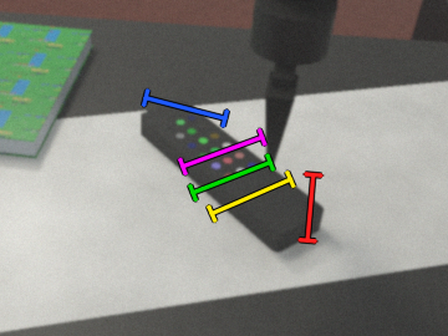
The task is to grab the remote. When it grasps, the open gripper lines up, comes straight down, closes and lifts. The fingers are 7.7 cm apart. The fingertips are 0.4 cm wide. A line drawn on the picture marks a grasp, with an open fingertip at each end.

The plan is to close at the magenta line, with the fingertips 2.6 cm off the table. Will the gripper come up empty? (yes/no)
yes
